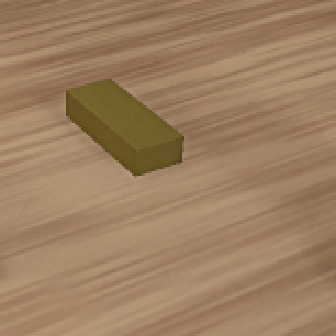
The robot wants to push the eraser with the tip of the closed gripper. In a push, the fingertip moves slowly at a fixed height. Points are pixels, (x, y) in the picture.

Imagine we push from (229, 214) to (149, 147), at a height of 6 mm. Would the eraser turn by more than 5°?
No
